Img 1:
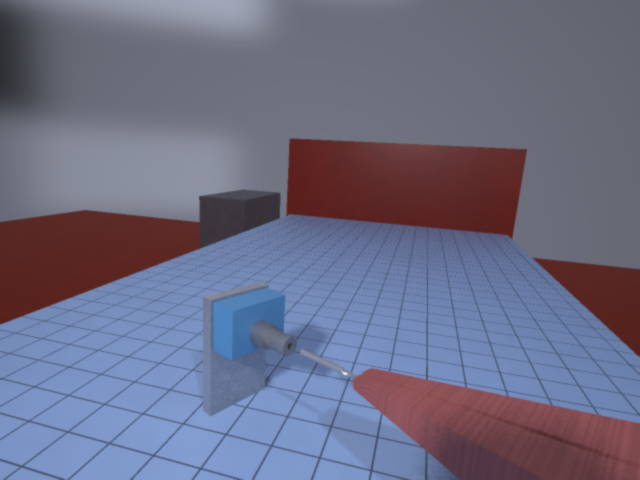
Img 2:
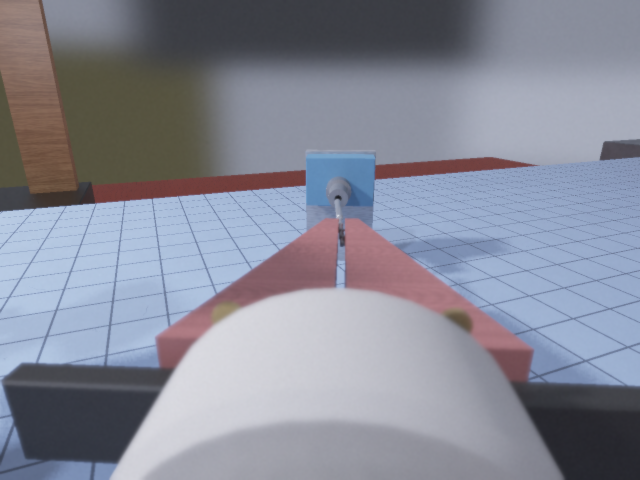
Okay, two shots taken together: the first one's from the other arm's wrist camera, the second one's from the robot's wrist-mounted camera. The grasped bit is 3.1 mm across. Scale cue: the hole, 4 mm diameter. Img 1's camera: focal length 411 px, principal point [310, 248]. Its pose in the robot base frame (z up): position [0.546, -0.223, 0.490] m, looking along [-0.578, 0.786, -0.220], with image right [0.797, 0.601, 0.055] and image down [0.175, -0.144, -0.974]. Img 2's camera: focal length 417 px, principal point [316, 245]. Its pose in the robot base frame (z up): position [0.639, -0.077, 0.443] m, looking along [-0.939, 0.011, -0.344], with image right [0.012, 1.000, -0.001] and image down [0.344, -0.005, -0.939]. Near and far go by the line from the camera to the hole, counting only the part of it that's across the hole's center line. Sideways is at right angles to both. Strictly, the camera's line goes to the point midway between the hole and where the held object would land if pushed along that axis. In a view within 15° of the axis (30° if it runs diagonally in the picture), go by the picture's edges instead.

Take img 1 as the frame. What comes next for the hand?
Tilt the grasped bit's rear end 4 deg towards the camera, pivoting on its leading end. Then guide it straight in.
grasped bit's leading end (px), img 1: [301, 351]
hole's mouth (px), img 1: [290, 346]
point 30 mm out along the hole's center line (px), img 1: [333, 367]
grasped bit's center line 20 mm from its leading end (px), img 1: [332, 366]
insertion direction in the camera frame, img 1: [-0.75, -0.19, 0.63]
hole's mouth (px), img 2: [338, 198]
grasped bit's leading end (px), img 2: [337, 201]
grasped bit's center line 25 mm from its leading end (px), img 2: [339, 217]
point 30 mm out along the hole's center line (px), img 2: [337, 213]
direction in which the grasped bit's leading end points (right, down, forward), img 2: [0.00, -0.38, 0.92]
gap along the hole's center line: 8.5 mm
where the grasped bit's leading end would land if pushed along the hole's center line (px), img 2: [337, 197]
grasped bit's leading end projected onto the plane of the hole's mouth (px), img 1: [289, 346]
